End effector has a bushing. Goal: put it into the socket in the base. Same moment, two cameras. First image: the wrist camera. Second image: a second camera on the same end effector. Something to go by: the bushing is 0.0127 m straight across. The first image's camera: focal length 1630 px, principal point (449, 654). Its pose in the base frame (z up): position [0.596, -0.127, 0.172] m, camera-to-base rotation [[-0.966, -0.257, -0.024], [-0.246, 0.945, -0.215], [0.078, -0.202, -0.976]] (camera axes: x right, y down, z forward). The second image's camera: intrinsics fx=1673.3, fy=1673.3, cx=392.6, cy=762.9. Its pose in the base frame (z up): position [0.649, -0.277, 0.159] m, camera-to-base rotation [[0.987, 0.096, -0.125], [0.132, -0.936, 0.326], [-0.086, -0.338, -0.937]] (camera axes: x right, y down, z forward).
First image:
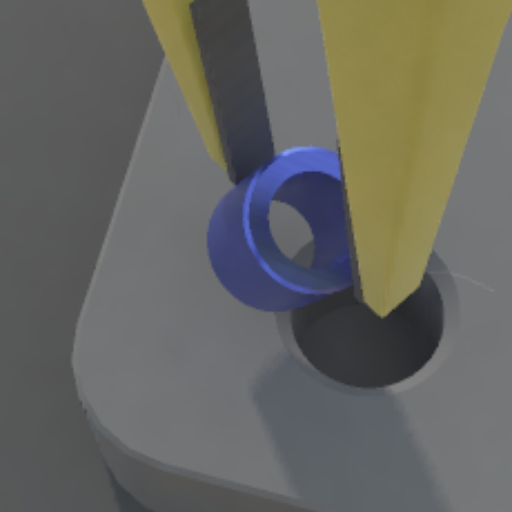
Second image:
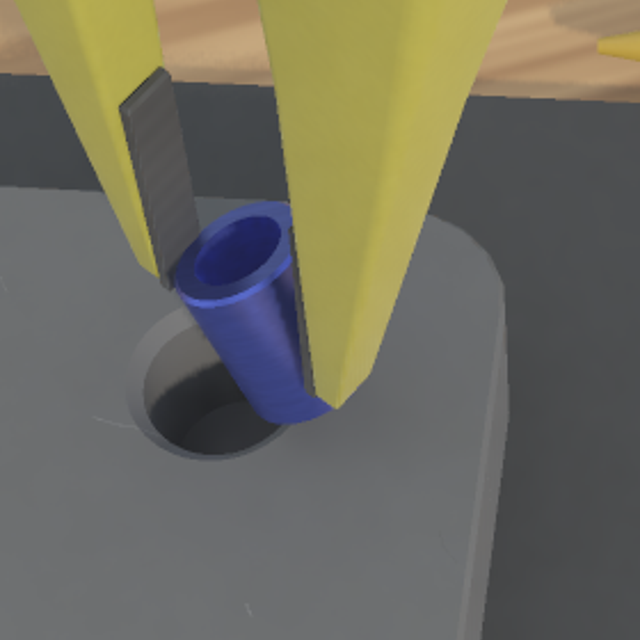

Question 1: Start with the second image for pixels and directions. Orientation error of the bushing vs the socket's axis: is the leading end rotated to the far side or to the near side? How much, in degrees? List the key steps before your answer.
If it were straight, the bushing would be seen about 34° from end-on
It's seen about 53° from end-on
Its rear end leans 53 - 34 = 19° to the far side, so its leading end points to the near side
=> 19 degrees to the near side
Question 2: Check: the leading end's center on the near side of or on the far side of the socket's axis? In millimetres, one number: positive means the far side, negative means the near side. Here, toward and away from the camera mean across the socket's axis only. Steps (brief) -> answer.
The second image: leading end at (311, 372), socket at (218, 377)
The first image: leading end at (272, 244), socket at (368, 309)
Let g be the gap along the axis, d the offset away from the second image's camera, and s the offset to the right in the second image
s ≈ 8.6 mm
In the second image it looks -2.2 mm out along the axis: 0.57 g + 0.82 d - 0.04 s = -2.2
In the first image it looks 5.2 mm out along the axis: 0.4 g - 0.9 d - 0.19 s = 5.2
Solving: g = 4.7 mm, d = -5.5 mm
=> -5.5
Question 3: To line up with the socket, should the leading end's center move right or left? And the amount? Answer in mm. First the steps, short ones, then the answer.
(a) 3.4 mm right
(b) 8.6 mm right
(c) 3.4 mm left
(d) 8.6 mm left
Leading end at (311, 372), socket at (218, 377)
Gap along the axis ≈ 4.8 mm
Pushed straight in, it lands at (317, 400)
Its miss has a component of 89.8 px right
Scale that way ≈ 10.4 px/mm
Offset = 89.8 / 10.4 = 8.6 mm
=> d
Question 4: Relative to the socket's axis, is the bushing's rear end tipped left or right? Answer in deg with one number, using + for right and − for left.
-14
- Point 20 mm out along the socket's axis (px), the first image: (374, 214)
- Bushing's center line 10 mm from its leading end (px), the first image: (300, 228)
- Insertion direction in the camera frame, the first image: [-0.08, 0.20, 0.98]
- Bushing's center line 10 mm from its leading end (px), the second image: (263, 292)
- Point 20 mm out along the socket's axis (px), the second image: (174, 248)
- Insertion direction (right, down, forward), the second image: [0.09, 0.34, 0.94]
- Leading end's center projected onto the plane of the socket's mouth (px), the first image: (273, 266)
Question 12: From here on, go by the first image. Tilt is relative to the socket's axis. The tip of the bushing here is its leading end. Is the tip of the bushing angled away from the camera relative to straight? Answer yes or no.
yes
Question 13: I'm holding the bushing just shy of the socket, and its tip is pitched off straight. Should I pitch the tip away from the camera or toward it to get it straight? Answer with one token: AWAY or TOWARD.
TOWARD
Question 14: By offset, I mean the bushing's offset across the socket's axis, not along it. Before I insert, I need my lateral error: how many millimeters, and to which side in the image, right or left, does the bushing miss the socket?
9.3 mm, left
